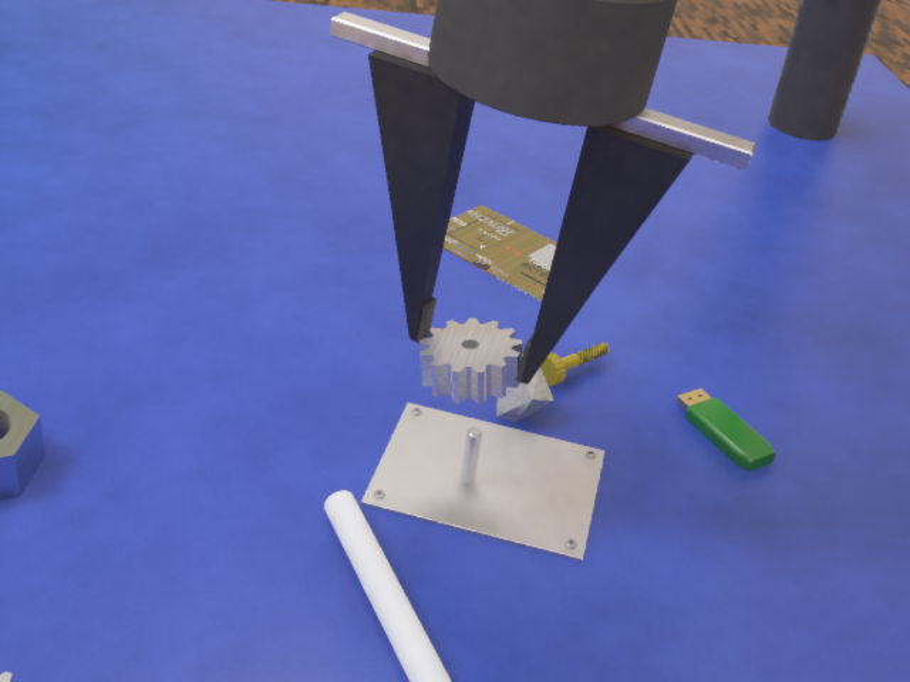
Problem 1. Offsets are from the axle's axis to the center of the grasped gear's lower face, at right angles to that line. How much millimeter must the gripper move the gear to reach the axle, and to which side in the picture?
4.6 mm to the right
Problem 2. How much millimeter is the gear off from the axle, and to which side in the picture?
4.6 mm to the left
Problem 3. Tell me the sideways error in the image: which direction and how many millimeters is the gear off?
Left, 4.6 mm
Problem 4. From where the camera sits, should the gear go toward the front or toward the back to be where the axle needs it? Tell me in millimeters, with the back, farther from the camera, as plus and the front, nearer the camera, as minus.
+10.6 mm
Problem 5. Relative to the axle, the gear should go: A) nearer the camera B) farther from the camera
B
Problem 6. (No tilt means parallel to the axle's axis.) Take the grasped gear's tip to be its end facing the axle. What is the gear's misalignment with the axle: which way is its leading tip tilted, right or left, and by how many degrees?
Right, 8 degrees
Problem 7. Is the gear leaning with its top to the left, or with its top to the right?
Top to the left
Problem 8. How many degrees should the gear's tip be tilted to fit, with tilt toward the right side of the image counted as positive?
-8°
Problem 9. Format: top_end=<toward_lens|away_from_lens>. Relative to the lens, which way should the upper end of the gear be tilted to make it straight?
top_end=toward_lens
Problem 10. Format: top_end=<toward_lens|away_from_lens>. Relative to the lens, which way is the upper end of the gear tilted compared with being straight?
top_end=away_from_lens
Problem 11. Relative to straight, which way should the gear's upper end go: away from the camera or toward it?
Its upper end should go toward the camera.
